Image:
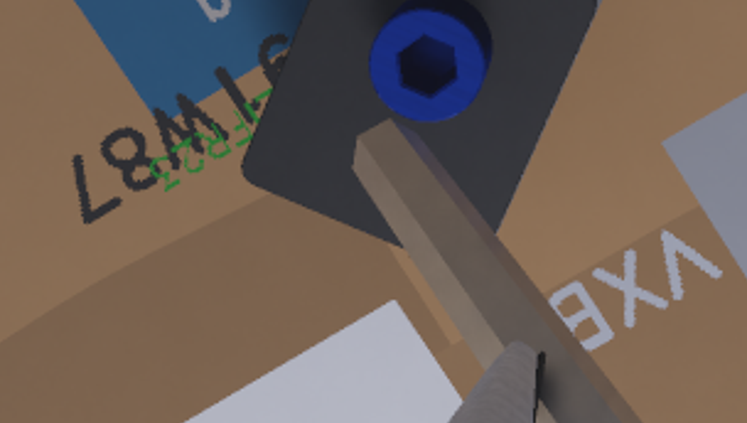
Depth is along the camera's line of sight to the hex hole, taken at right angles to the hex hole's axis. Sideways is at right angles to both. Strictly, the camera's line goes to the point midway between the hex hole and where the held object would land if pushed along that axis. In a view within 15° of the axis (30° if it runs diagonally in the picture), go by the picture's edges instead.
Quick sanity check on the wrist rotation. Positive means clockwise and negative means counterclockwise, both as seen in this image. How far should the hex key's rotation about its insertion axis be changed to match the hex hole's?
-15.6°
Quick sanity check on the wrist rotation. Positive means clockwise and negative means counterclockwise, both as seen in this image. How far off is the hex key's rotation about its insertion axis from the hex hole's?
15.6°
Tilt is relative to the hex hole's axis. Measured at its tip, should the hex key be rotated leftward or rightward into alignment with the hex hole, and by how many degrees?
Rightward, 30.3°
